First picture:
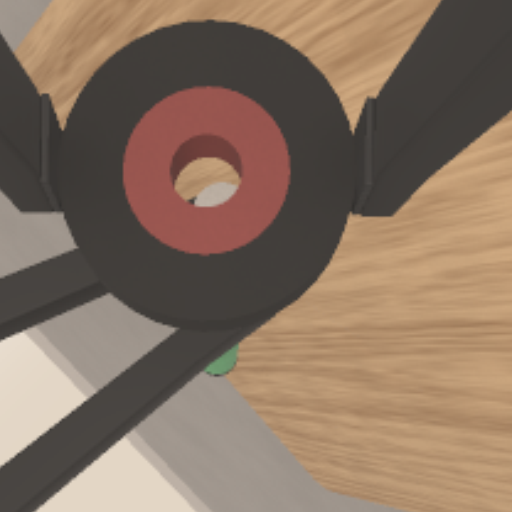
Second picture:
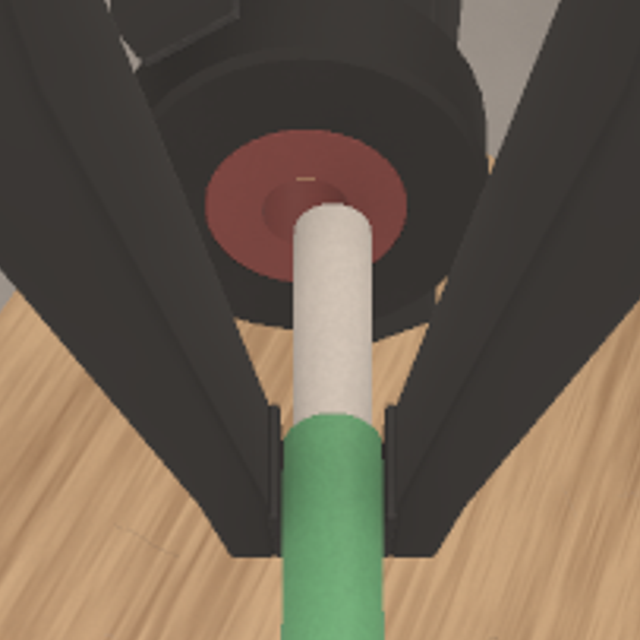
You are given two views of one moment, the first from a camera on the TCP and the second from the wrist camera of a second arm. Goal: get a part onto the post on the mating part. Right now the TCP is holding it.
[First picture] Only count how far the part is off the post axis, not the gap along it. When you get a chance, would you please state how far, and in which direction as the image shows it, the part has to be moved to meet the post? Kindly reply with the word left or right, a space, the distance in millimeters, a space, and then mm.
right 2 mm

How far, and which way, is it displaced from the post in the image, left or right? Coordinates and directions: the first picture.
2 mm left

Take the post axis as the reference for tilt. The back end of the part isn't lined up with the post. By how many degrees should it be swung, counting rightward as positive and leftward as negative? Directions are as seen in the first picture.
+2°

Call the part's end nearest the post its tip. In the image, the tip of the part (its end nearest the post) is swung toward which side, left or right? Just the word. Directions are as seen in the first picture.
right

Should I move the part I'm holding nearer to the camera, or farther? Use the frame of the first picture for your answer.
I should move it nearer.
